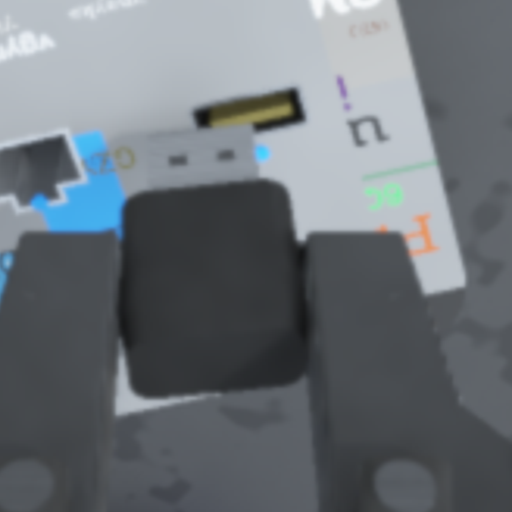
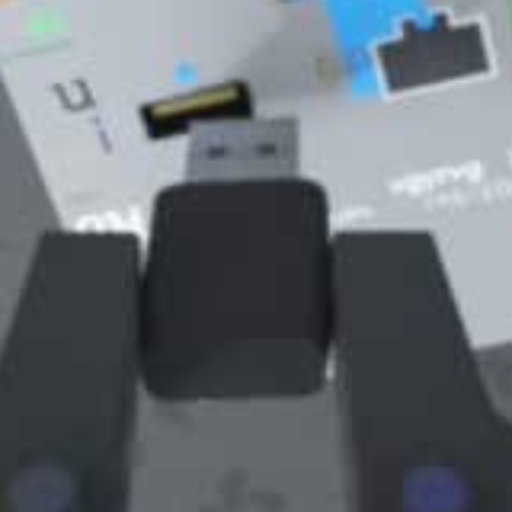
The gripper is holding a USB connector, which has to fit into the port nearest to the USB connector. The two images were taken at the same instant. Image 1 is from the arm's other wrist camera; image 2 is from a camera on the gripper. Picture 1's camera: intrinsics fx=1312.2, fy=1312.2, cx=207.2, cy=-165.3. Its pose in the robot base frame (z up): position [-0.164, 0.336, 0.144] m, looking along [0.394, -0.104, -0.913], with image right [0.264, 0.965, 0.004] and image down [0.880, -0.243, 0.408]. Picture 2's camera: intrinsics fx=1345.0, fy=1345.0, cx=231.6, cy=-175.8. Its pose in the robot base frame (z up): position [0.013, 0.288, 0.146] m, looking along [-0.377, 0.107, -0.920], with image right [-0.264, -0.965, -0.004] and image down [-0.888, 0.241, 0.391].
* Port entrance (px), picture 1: [249, 116]
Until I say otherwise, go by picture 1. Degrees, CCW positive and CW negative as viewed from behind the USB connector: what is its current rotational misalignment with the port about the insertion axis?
-10°
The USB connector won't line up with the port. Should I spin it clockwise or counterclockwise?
Spin it 10° counterclockwise.
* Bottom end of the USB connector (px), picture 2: [245, 134]
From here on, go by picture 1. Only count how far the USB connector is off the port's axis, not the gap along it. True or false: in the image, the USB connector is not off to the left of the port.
False
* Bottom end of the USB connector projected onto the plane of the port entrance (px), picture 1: [201, 118]
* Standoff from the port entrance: 4.7 mm
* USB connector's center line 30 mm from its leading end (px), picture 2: [234, 341]
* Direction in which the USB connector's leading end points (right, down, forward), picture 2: [0.04, -0.42, 0.91]
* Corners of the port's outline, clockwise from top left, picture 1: [191, 110], [297, 86], [307, 121], [203, 145]
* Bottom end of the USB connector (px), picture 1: [201, 143]
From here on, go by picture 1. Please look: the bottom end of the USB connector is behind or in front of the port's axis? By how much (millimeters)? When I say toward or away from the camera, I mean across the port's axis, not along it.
Behind, 0.2 mm
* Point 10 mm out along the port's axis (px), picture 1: [252, 170]
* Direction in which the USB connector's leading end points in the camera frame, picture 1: [-0.04, -0.38, 0.92]
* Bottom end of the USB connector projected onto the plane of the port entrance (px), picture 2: [245, 109]
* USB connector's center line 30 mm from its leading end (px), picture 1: [214, 337]
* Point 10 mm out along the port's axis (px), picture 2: [194, 166]
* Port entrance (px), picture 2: [196, 111]
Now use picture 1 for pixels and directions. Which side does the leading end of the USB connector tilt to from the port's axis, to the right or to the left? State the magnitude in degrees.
Left, 2 degrees
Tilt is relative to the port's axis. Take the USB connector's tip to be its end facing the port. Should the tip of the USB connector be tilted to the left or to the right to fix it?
The tip should be tilted to the right.
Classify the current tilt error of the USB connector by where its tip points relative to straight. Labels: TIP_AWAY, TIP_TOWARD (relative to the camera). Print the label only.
TIP_AWAY
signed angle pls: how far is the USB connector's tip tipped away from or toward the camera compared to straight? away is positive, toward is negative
+2°
